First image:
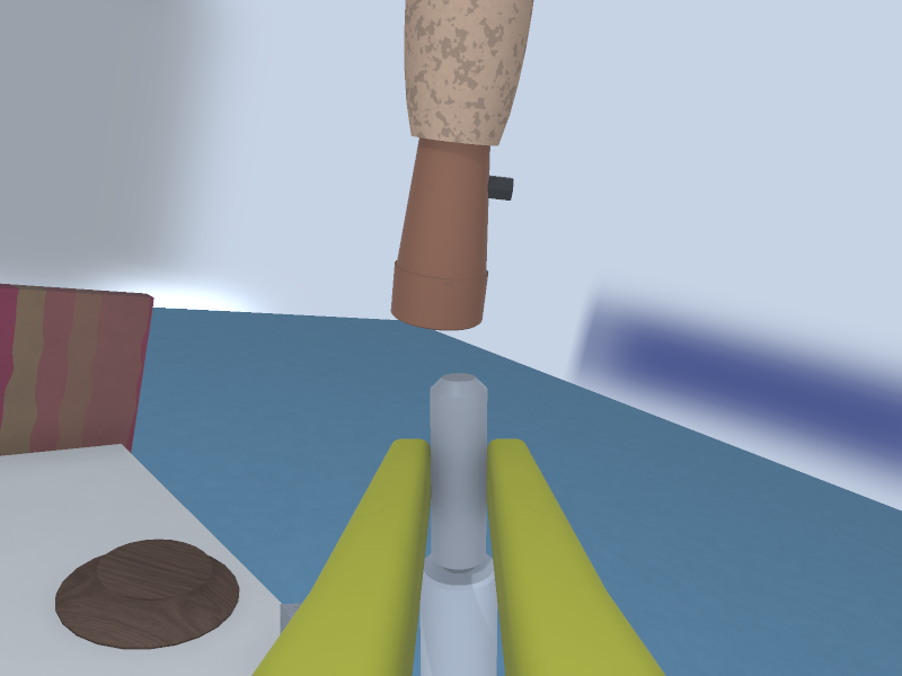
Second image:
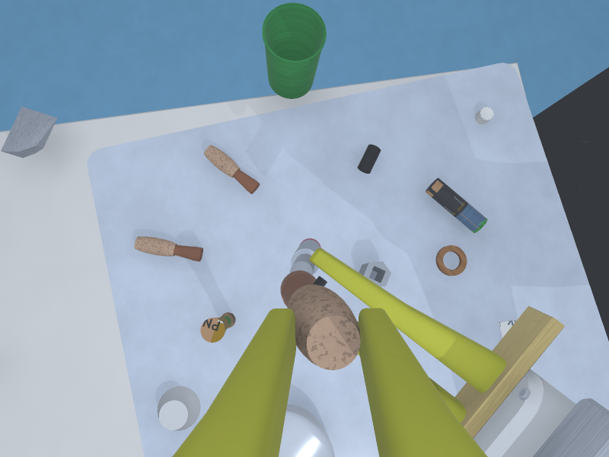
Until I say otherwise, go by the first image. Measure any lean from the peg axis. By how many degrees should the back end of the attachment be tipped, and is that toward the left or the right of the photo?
6.2°, toward the left.
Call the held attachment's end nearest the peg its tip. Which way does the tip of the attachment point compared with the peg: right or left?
Left
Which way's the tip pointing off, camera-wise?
Away from the camera.
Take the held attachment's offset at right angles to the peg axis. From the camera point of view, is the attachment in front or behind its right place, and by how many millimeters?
In front, 2.5 mm
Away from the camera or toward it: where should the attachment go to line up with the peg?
Away from it
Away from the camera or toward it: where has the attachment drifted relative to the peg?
Toward it
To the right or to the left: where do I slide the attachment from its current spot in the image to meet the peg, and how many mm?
To the right, 3.6 mm
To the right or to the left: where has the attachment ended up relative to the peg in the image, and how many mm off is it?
To the left, 3.6 mm
